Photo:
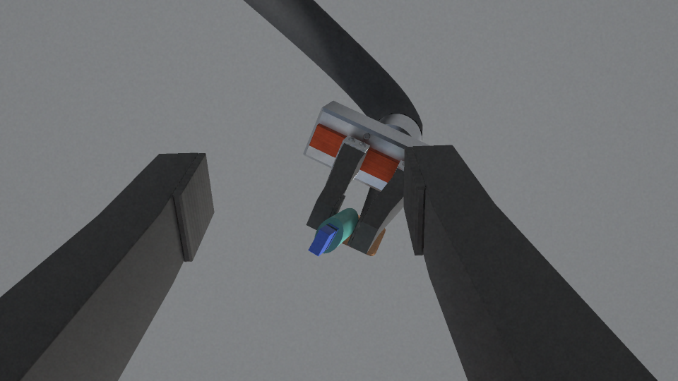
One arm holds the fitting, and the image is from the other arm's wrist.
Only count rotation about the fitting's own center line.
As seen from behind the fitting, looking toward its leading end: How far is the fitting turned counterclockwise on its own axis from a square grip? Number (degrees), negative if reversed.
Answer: 4
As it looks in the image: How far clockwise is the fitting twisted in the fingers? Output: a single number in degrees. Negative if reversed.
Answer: 4
